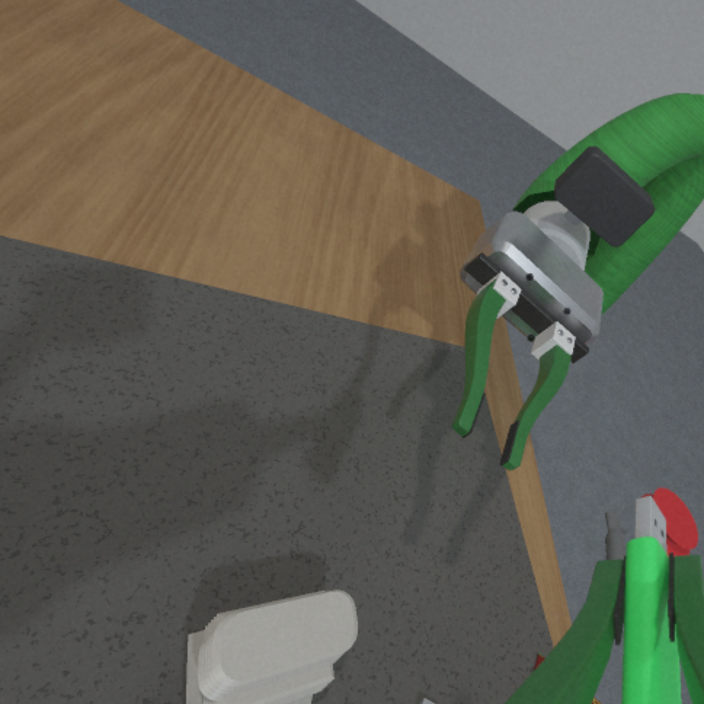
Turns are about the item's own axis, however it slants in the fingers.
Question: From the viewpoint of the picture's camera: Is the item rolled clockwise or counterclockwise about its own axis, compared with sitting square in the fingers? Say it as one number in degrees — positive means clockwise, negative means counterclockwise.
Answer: -15.6

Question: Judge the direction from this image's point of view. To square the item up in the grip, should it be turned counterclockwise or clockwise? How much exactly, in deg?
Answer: clockwise, 15.6°

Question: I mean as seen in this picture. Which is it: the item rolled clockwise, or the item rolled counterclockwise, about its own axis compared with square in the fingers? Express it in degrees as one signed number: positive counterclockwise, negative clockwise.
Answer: 15.6

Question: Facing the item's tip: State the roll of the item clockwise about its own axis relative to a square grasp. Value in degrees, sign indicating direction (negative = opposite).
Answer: 15.6
